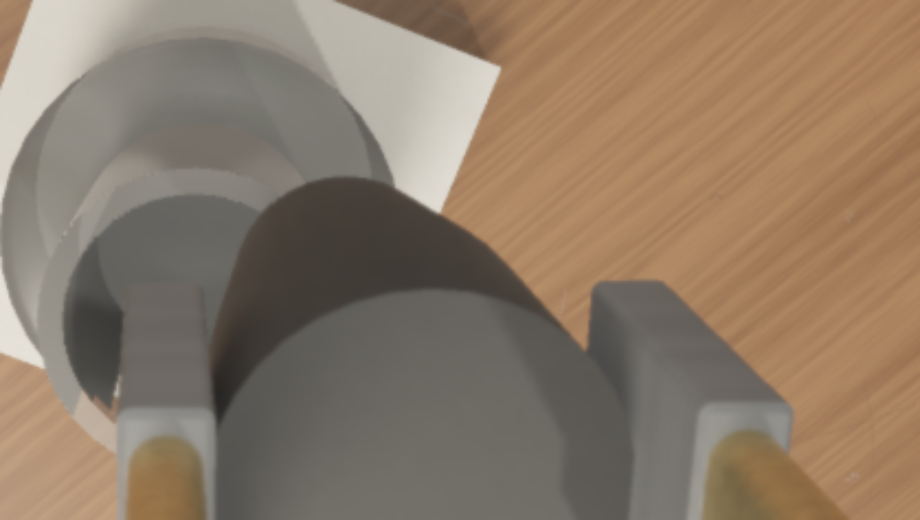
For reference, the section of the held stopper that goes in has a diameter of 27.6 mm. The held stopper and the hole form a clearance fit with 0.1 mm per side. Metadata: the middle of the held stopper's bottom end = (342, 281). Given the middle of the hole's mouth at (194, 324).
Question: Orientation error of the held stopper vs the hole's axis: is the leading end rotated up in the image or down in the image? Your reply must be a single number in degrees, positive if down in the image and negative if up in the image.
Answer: -7

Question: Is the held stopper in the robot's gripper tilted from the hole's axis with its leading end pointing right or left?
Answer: left

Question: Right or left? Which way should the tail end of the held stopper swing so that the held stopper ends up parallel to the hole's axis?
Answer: left

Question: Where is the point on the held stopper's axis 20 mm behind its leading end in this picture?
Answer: (369, 356)

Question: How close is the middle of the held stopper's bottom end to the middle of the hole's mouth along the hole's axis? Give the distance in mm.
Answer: Unclear from nearly end-on: about 8 to 24 mm. A side view would settle it.

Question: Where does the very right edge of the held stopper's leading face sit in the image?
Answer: (450, 280)

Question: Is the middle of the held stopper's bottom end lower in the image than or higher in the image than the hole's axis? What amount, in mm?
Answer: 7.2 mm higher

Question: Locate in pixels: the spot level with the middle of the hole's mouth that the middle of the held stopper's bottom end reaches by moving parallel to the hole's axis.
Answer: (332, 257)

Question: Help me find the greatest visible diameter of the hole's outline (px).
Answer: 263

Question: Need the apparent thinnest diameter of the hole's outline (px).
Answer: 254

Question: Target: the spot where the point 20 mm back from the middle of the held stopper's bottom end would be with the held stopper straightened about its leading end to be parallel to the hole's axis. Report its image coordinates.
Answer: (361, 330)
